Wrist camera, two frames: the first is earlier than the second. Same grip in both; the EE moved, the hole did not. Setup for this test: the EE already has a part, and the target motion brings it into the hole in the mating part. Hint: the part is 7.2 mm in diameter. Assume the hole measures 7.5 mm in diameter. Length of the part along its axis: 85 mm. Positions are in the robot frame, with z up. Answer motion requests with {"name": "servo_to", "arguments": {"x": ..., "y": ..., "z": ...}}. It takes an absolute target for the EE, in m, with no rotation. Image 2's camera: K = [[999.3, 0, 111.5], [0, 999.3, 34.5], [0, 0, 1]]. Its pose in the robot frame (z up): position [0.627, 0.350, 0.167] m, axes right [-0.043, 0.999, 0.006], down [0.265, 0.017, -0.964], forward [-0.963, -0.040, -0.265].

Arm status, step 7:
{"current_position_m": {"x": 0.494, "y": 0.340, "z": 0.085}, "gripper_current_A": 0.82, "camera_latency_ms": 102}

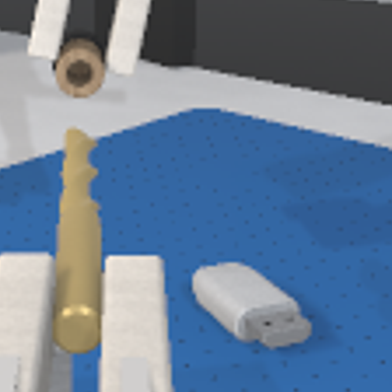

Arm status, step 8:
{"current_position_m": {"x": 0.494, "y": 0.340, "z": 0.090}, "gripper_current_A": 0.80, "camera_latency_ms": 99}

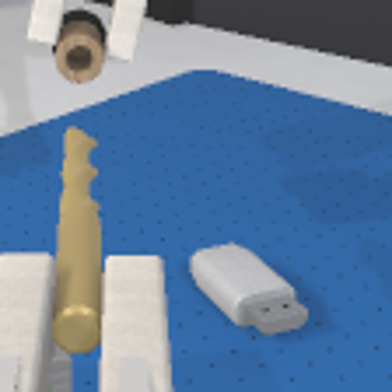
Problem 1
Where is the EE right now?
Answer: {"x": 0.494, "y": 0.340, "z": 0.090}
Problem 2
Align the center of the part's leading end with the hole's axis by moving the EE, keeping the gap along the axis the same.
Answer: {"name": "servo_to", "arguments": {"x": 0.494, "y": 0.340, "z": 0.094}}
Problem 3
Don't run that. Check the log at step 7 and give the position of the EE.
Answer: {"x": 0.494, "y": 0.340, "z": 0.085}
